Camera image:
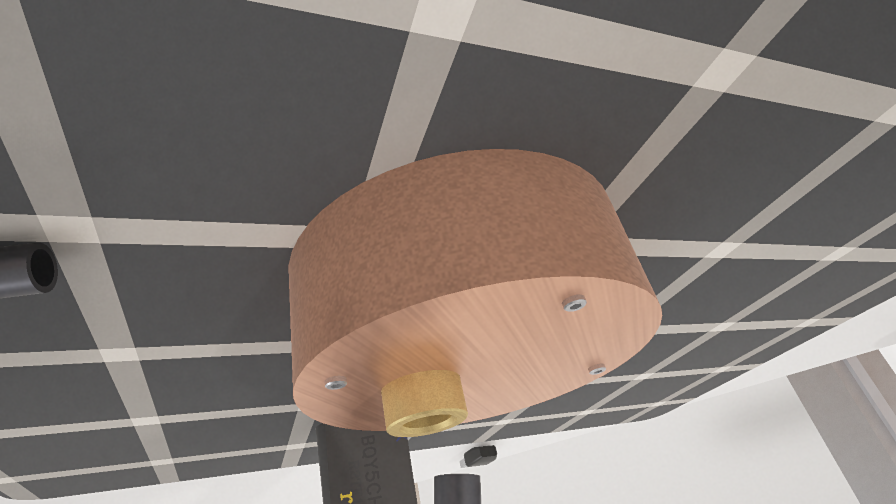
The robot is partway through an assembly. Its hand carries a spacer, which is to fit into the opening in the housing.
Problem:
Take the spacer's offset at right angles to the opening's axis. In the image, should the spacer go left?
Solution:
Yes

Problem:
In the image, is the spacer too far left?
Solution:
No

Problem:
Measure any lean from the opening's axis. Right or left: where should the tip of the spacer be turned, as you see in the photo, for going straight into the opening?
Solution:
left

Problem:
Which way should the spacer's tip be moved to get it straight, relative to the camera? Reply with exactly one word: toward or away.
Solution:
away

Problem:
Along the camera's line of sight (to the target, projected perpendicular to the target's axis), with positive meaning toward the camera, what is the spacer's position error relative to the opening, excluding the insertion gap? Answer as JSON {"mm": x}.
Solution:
{"mm": 2.4}

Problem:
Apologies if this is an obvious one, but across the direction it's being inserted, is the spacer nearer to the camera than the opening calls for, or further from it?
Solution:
nearer

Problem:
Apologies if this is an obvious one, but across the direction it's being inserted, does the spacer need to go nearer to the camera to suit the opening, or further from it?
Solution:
further
